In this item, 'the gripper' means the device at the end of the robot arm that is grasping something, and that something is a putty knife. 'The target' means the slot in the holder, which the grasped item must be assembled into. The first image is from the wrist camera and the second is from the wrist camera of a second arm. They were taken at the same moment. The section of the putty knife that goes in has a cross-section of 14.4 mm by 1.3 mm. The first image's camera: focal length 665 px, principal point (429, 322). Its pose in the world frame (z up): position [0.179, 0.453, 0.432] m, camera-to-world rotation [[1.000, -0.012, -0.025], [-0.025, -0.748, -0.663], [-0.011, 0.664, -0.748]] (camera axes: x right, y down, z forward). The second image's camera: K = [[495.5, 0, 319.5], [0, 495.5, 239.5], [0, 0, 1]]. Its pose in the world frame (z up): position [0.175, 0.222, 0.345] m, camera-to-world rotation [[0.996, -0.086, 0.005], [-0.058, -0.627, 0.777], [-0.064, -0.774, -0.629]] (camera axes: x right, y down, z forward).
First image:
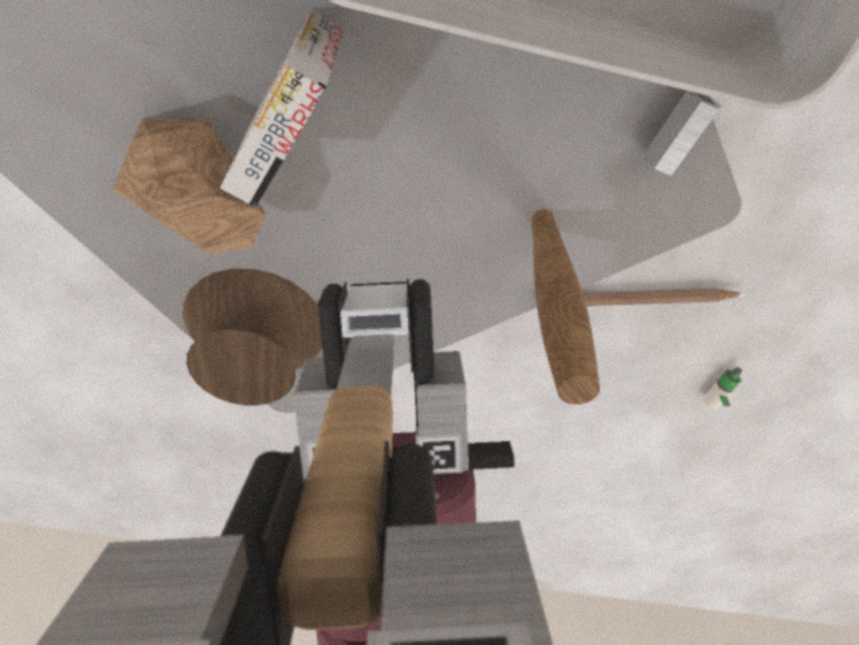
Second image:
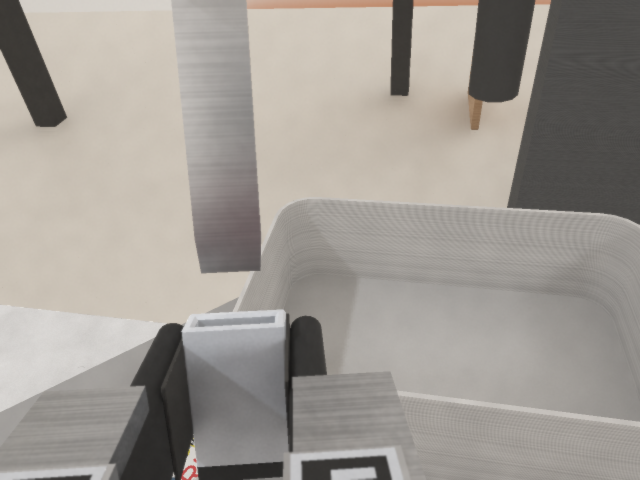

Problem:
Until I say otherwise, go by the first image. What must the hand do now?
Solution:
It's lined up and straight, so slide it straight in.
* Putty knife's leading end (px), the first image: (373, 335)
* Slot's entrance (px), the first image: (374, 322)
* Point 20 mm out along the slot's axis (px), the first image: (371, 341)
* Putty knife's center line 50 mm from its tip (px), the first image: (363, 396)
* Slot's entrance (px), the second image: (235, 319)
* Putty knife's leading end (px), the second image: (231, 271)
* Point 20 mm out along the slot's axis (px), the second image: (228, 235)
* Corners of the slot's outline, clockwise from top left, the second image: (197, 317), (275, 312), (274, 321), (193, 325)
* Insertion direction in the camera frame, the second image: [0.04, 0.97, 0.25]
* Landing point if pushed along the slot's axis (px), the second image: (235, 320)
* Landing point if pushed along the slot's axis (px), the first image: (375, 325)
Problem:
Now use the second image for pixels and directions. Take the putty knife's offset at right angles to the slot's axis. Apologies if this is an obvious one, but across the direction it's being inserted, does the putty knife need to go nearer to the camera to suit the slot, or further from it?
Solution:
further
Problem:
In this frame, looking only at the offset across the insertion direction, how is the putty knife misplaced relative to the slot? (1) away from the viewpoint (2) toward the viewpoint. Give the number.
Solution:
2
